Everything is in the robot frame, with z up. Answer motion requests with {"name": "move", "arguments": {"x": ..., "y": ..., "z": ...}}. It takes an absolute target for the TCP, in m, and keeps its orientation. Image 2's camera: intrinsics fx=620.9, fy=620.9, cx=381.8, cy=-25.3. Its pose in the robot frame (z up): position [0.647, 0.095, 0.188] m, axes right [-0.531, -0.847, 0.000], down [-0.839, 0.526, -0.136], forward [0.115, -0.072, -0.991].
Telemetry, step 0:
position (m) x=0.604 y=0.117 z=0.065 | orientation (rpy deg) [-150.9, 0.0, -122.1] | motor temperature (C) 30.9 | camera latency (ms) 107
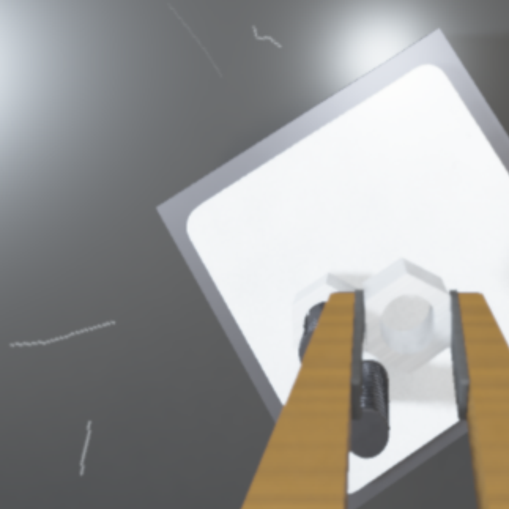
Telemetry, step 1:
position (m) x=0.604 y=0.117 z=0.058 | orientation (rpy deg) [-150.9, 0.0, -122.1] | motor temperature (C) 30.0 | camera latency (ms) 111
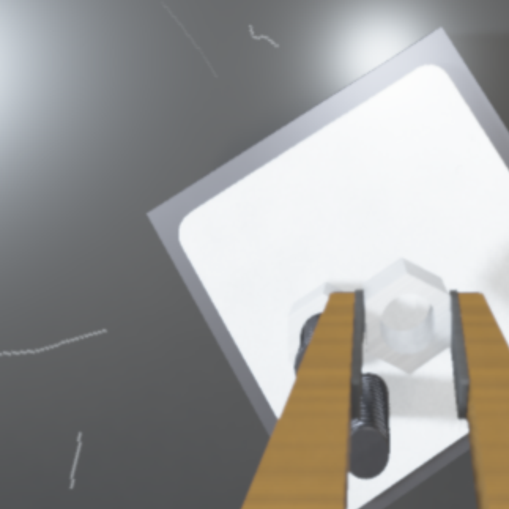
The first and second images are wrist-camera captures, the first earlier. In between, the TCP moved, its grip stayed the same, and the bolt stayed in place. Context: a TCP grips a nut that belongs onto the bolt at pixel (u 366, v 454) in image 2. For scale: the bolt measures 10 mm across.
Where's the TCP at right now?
x=0.604 y=0.117 z=0.058
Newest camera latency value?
111 ms
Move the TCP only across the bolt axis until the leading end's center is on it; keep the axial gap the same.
{"name": "move", "arguments": {"x": 0.584, "y": 0.138, "z": 0.058}}
